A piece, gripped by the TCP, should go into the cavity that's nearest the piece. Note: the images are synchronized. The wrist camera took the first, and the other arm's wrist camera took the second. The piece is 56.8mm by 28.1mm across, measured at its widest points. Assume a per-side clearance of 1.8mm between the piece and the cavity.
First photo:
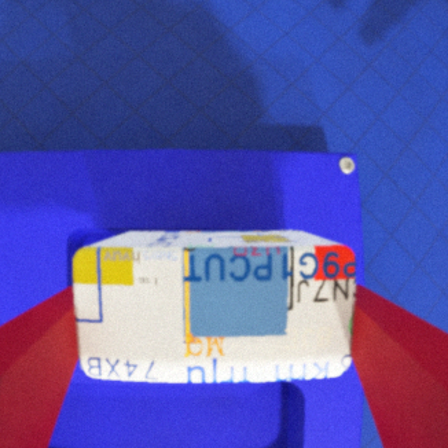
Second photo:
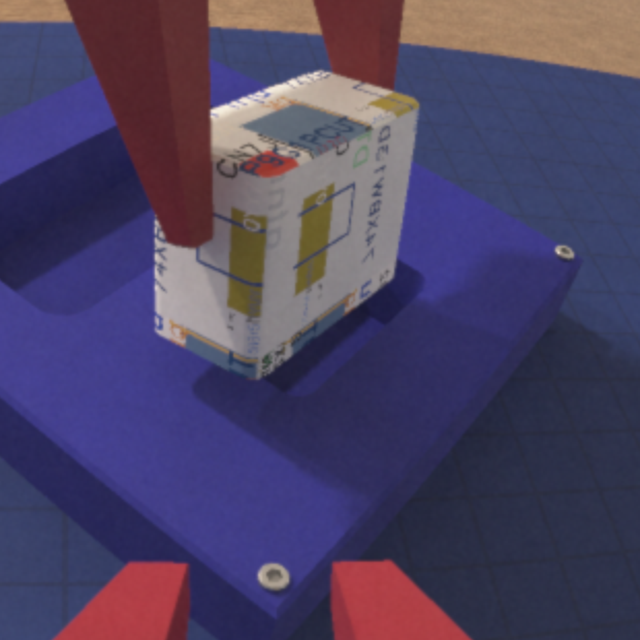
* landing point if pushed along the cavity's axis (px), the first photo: [211, 276]
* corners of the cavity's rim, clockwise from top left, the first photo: [67, 227], [244, 227], [245, 321], [66, 320]
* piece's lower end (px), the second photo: [281, 302]
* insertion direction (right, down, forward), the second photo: [-0.13, 0.67, 0.73]
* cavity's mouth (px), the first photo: [154, 275]
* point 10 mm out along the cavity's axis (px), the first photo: [152, 275]
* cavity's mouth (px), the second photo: [321, 303]
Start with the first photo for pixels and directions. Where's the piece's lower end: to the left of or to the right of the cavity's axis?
right
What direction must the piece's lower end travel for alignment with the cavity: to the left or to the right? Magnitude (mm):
18.8 mm left
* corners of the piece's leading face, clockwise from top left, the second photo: [154, 332], [303, 239], [393, 276], [253, 383]
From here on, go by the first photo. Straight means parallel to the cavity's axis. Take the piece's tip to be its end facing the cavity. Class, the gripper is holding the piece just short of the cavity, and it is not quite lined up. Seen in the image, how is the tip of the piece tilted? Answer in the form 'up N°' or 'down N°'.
up 10°
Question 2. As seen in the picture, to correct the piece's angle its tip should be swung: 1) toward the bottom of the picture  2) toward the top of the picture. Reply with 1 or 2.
1
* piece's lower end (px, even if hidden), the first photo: [214, 277]
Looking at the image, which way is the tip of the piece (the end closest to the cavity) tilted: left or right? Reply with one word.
right
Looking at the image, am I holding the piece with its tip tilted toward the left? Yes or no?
No
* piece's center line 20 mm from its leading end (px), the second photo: [288, 223]
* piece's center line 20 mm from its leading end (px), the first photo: [214, 291]
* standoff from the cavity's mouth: 12.1 mm
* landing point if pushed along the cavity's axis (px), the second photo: [273, 340]
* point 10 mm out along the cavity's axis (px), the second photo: [329, 272]
